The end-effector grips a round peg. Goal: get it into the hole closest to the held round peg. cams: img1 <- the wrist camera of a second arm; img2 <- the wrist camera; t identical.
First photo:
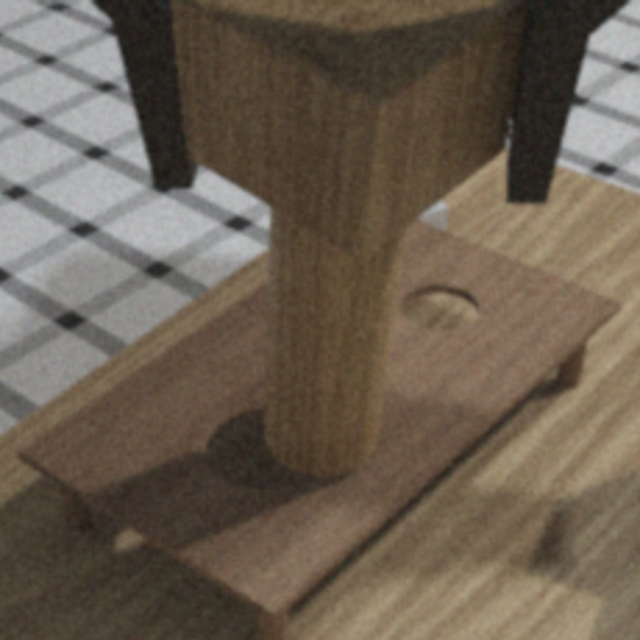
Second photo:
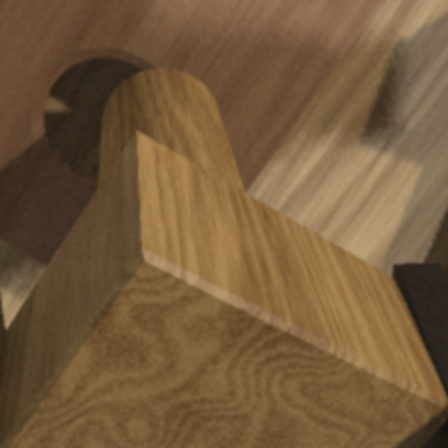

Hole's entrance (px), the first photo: [265, 443]
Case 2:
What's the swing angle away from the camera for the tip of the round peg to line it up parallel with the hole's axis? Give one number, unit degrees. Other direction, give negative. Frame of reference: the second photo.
5
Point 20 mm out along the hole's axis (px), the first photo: [259, 346]
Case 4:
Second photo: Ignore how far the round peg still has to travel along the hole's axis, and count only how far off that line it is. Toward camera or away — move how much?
3.1 mm away from the camera.
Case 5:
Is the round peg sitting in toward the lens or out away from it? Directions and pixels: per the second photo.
in
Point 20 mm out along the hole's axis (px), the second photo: [89, 158]
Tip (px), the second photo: [161, 124]
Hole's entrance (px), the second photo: [104, 122]
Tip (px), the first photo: [320, 433]
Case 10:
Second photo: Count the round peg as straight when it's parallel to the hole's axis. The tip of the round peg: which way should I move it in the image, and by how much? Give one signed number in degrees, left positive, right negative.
-7°
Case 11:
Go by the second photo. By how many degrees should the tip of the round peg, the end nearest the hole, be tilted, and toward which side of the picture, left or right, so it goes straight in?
7° to the right
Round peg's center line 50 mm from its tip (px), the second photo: [183, 301]
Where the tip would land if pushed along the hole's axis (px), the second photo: [162, 120]
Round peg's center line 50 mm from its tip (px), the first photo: [342, 177]
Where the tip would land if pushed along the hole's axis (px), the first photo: [320, 445]
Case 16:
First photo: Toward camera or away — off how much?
1.2 mm toward the camera.
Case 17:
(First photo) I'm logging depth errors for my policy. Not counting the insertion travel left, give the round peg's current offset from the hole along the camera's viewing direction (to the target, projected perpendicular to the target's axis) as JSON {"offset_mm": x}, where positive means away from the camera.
{"offset_mm": -1.2}
